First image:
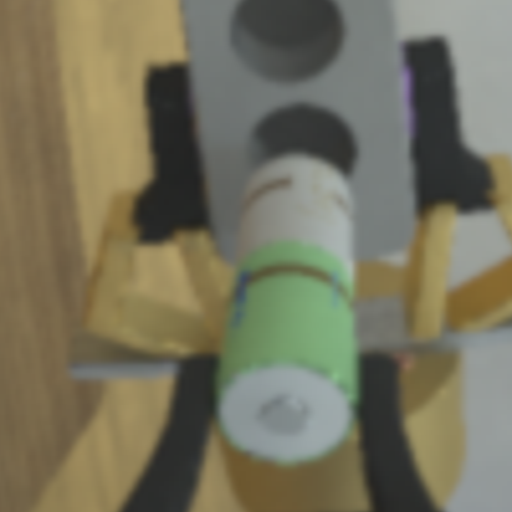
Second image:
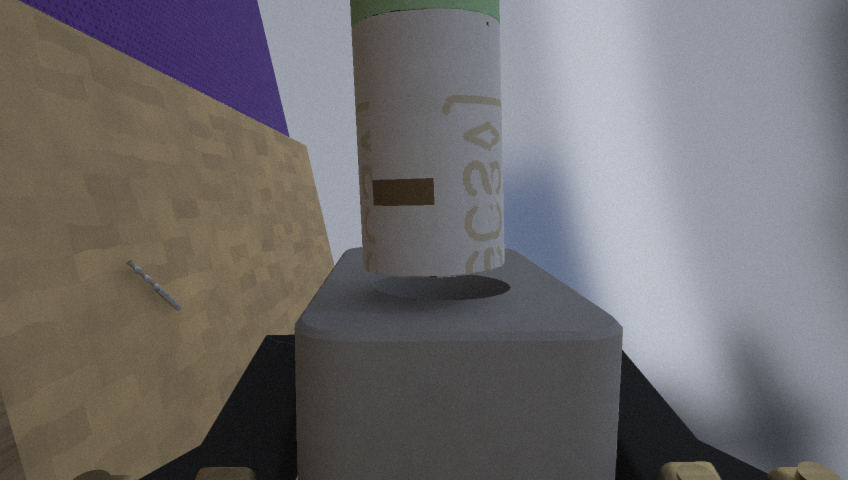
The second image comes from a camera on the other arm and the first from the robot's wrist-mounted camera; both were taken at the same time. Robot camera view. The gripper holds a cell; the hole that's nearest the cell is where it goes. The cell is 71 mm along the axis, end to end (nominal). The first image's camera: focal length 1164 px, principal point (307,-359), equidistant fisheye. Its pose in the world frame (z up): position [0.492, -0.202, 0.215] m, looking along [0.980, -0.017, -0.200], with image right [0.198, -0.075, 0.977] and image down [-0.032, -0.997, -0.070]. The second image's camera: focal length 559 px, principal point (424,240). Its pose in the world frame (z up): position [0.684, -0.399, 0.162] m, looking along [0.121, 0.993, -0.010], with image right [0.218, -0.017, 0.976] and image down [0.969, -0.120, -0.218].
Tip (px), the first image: (297,200)
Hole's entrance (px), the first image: (301,153)
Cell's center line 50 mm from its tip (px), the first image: (289,340)
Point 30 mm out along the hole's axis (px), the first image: (305,224)
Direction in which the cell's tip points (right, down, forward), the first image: [0.02, -0.02, 1.00]
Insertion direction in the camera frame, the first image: [-0.03, -0.01, 1.00]
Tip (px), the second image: (433,265)
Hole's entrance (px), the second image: (441,284)
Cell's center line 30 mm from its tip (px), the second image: (426,59)
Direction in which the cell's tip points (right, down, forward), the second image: [0.04, 0.99, 0.12]
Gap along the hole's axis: 0.5 cm
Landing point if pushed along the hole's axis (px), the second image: (433,296)
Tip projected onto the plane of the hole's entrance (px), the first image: (296,190)

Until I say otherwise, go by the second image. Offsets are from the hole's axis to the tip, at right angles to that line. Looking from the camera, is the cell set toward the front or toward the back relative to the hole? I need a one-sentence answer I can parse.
It is set toward the front.

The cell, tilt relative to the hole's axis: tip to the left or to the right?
Right

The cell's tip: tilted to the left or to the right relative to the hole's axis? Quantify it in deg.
Right, 3°

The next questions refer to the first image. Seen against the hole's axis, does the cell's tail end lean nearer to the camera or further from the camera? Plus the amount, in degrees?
0°
